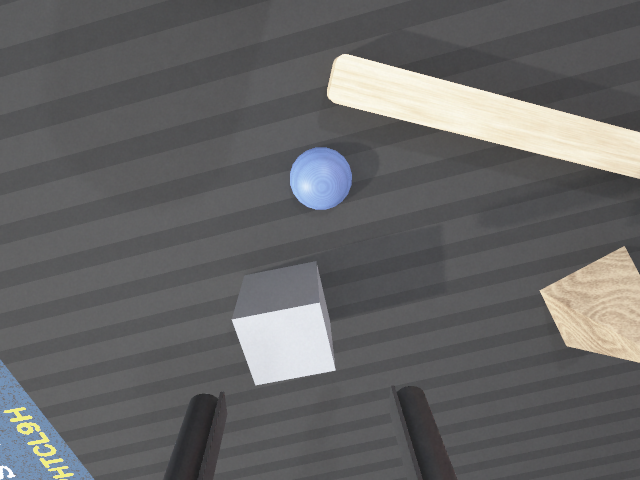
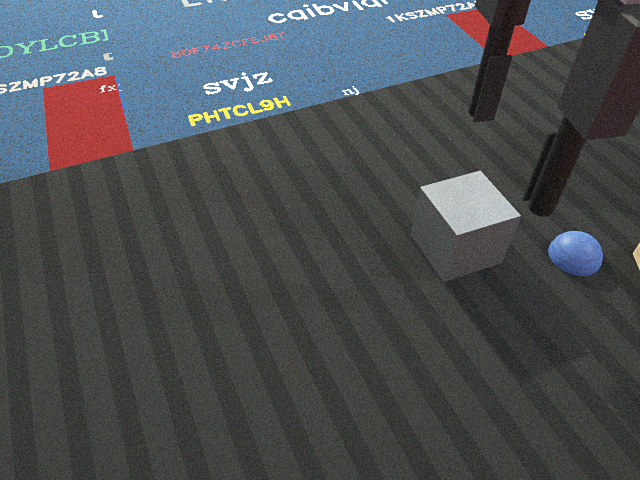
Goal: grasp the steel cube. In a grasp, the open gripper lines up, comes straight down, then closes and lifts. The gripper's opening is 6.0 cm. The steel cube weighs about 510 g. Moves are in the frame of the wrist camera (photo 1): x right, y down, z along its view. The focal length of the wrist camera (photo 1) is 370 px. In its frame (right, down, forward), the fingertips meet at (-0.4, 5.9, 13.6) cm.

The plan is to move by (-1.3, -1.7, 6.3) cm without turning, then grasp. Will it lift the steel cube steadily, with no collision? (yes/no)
yes

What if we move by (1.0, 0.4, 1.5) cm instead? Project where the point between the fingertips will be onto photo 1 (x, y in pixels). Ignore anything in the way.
(332, 392)

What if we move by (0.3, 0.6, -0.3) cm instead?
(316, 418)

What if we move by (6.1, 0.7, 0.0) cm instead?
(474, 419)

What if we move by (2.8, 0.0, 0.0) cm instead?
(385, 399)
